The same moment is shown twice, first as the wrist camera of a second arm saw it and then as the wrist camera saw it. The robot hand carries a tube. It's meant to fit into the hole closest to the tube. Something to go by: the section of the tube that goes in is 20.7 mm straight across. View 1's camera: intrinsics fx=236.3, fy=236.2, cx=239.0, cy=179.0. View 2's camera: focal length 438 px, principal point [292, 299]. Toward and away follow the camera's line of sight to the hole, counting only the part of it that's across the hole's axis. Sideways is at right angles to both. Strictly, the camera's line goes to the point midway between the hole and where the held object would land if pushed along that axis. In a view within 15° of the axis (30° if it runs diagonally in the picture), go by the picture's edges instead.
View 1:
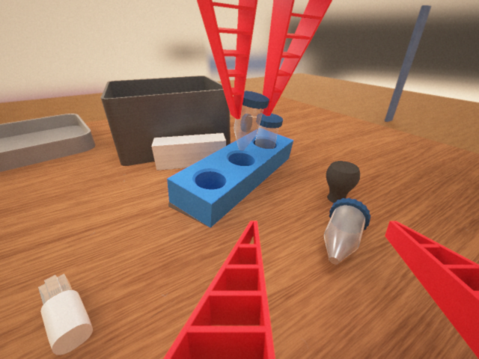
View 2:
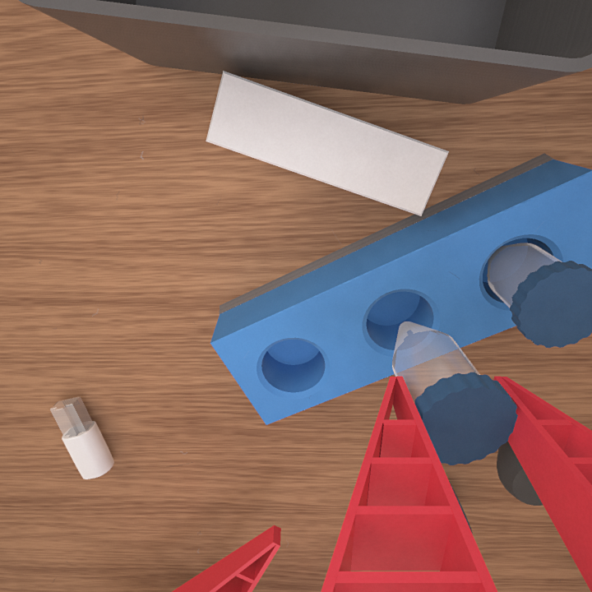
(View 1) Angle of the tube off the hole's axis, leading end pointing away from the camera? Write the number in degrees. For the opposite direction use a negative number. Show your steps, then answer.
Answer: If it were straight, the tube would be seen about 62° from end-on
It's seen about 63° from end-on
Its tail end leans 63 - 62 = 1° away from the camera, so its leading end points toward the camera
Final answer: -1
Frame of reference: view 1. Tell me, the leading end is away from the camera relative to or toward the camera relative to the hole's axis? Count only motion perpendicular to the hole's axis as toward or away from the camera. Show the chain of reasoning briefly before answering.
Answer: View 1: leading end at [241, 149], hole at [241, 157]
View 2: leading end at [406, 327], hole at [401, 324]
Let g be the gap along the axis, d the offset away from view 1's camera, and s the offset to the right in view 1
s ≈ -1.5 mm
In view 1 it looks 7.4 mm out along the axis: 0.86 g + 0.5 d = 7.4
In view 2 it looks 1.1 mm across the axis (right is positive): 0.86 d + 0.51 s = 1.1
Solving: g = 7.3 mm, d = 2.2 mm
Final answer: away
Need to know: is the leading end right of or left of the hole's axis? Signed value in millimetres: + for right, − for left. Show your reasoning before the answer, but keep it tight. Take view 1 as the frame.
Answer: Leading end at [241, 149], hole at [241, 157]
Gap along the axis ≈ 7.3 mm
Pushed straight in, it lands at [240, 156]
Its miss has a component of 1.7 px left
Scale that way ≈ 1.1 px/mm
Offset = 1.7 / 1.1 = 1.5 mm
Final answer: -1.5
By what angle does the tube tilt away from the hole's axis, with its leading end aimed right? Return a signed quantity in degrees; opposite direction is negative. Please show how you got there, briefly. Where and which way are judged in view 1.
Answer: Leading end at [241, 149]
30 mm back along its center line: [248, 117]
If it were straight, that would be at [245, 117]
The difference has a component of 3.2 px right
At about 1.21 px/mm, that's 3.2 / 1.21 = 2.6 mm
Its tail end leans asin(2.6 / 30) = 5° that way, so its leading end points left
Final answer: -5
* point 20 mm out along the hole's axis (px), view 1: [244, 137]
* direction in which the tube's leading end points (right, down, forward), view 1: [-0.19, 0.80, 0.56]
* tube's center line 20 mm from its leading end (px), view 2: [426, 362]
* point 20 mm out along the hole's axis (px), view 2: [414, 354]
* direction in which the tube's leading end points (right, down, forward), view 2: [-0.08, -0.46, 0.88]
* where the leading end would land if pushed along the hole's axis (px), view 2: [401, 317]
